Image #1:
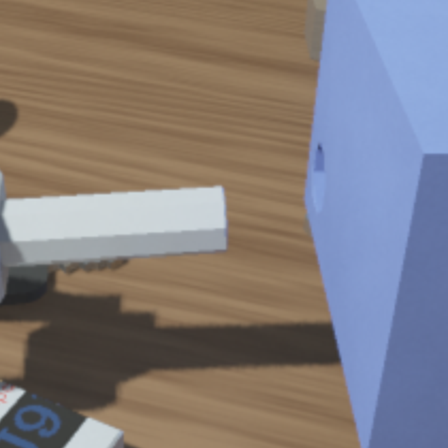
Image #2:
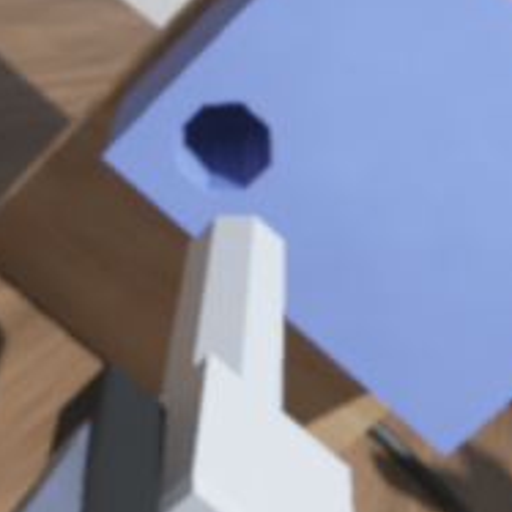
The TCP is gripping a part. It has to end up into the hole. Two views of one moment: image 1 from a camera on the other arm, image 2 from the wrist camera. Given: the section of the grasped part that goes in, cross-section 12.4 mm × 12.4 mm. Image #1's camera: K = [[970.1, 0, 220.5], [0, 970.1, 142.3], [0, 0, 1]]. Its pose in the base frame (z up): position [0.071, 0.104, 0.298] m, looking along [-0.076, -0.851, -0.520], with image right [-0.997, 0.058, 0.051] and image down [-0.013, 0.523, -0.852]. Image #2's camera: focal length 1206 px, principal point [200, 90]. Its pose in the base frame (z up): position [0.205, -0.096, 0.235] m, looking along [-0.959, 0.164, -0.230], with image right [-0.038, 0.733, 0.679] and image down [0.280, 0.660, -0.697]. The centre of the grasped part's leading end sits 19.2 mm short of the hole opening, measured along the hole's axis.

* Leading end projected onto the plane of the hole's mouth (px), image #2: [238, 203]
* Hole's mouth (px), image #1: [318, 178]
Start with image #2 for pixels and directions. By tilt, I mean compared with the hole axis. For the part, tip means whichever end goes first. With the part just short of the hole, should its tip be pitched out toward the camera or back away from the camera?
Back away from the camera
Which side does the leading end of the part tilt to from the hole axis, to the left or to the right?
Right
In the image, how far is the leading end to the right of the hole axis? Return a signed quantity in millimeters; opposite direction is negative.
2
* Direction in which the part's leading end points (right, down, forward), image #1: [1.00, -0.06, 0.05]
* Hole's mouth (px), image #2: [224, 147]
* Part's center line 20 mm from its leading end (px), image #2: [228, 336]
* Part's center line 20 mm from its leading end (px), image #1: [123, 226]
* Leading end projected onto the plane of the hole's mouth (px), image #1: [321, 220]
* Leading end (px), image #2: [237, 256]
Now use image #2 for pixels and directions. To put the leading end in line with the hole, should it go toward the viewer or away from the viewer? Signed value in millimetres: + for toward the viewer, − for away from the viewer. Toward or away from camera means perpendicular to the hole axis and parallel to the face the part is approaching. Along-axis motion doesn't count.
9
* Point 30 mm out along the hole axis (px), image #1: [170, 176]
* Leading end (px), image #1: [225, 219]
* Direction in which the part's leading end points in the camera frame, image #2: [0.08, -0.34, 0.94]
